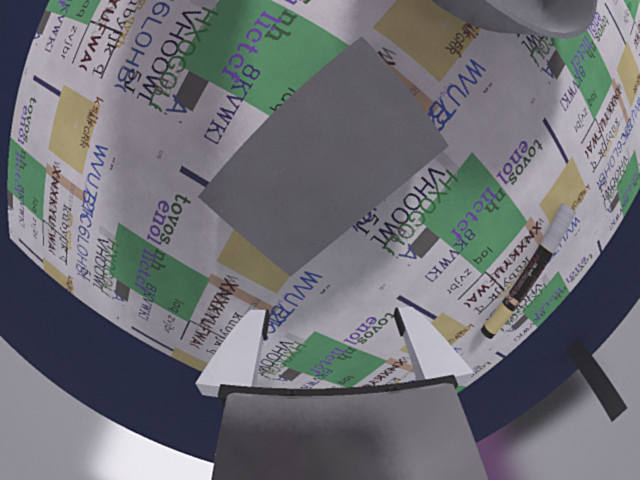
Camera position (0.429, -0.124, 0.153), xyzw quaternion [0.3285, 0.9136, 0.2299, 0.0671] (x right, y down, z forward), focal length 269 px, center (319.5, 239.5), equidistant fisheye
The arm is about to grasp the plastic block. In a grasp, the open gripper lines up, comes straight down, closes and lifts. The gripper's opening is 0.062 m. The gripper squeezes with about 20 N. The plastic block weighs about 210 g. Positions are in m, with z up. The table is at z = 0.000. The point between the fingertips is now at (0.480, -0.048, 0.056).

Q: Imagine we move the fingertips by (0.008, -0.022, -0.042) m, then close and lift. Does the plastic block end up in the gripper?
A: No

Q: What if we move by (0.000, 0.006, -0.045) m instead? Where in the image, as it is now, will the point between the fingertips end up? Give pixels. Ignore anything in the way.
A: (333, 270)
